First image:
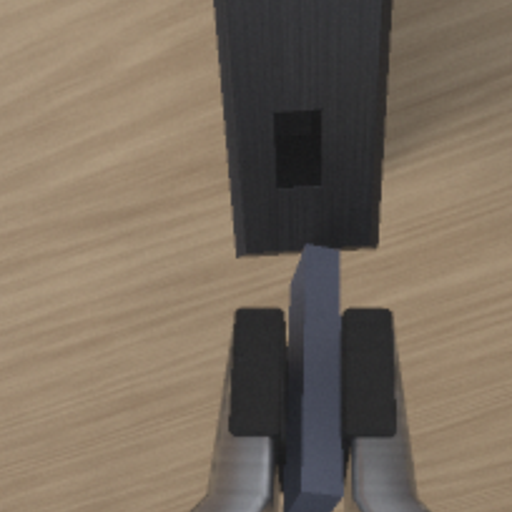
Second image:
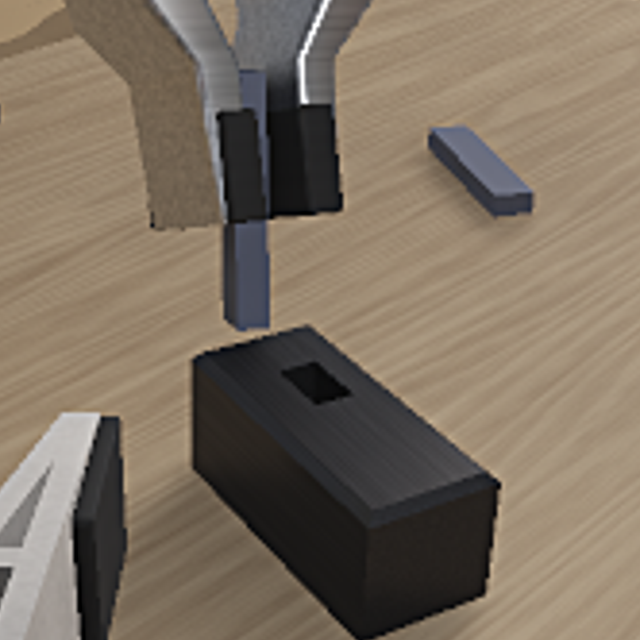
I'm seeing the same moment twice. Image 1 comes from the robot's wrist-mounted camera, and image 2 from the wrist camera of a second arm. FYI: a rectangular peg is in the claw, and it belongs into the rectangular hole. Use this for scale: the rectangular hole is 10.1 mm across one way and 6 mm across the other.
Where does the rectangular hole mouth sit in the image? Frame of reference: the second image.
(315, 382)
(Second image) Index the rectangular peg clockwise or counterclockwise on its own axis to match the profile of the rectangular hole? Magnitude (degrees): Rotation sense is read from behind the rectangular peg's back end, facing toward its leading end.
15° counterclockwise
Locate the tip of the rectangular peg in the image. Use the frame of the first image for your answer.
(314, 268)
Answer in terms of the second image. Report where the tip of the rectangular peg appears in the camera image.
(246, 323)
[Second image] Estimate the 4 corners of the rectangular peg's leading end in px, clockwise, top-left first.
(223, 318), (254, 316), (270, 328), (237, 331)
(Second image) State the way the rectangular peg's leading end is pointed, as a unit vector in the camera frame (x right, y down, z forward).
[0.01, 0.98, 0.19]
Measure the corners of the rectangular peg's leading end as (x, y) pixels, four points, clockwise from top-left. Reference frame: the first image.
(305, 243), (339, 250), (321, 290), (289, 284)
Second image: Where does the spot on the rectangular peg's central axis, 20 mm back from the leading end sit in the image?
(243, 186)
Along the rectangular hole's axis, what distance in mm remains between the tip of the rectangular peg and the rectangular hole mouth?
1 mm
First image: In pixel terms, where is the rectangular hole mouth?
(299, 151)
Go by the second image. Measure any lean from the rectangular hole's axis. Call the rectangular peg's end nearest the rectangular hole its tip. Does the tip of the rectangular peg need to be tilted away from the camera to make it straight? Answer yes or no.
yes
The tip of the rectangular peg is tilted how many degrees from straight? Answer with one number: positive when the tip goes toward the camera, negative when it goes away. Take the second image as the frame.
+16°
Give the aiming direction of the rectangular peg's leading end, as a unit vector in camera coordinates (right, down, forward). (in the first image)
[0.02, -0.85, 0.53]
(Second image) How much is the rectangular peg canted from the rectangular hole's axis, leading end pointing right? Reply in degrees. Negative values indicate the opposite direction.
3
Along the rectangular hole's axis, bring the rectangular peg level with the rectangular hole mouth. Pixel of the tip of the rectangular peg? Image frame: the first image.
(313, 262)
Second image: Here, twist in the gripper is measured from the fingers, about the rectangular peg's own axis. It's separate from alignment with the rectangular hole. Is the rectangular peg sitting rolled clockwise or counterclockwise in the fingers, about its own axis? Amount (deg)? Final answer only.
15° clockwise
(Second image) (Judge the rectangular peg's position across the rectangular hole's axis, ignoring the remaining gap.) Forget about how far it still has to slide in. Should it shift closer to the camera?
Yes
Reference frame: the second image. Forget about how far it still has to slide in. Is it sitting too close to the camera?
No
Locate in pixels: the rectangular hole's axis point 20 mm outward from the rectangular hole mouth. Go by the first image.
(315, 231)
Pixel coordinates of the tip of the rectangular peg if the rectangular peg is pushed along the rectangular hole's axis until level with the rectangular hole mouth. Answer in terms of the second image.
(246, 332)
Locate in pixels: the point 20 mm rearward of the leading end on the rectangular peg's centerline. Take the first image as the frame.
(312, 387)
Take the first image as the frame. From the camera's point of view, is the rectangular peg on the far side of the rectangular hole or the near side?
The far side
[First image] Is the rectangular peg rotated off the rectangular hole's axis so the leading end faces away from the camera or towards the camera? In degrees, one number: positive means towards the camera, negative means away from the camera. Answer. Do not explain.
15
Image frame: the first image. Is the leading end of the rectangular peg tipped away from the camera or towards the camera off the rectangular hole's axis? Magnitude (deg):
15° towards
